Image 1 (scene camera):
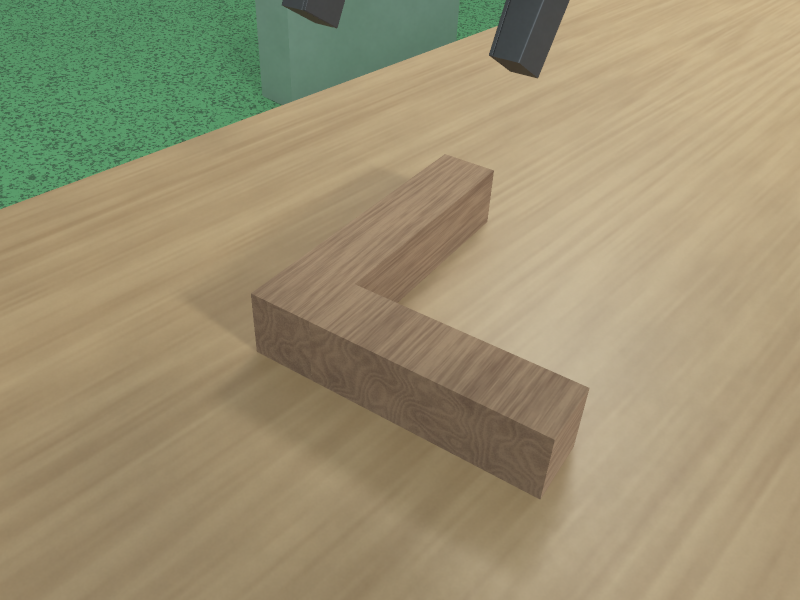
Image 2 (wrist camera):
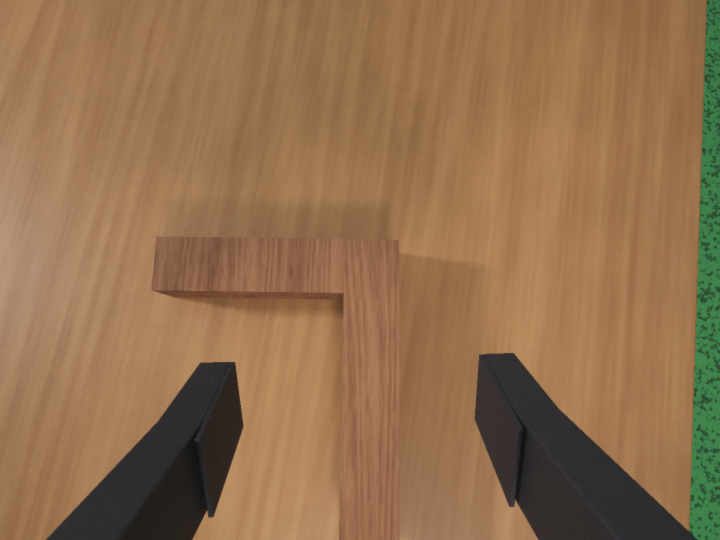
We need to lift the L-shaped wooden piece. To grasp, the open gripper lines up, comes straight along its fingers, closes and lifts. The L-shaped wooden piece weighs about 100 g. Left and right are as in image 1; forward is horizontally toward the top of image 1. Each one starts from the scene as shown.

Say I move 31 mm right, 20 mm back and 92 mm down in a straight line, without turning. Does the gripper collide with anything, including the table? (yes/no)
yes

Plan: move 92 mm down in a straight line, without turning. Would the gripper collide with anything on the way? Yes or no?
No

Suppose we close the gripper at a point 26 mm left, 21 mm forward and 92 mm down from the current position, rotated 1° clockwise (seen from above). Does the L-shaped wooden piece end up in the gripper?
No

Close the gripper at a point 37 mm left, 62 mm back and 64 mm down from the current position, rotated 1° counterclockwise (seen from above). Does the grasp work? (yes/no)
no

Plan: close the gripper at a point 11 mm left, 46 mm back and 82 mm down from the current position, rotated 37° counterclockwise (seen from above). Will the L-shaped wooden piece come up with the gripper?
No.

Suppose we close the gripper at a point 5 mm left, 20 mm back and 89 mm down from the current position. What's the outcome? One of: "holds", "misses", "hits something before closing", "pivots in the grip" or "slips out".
holds
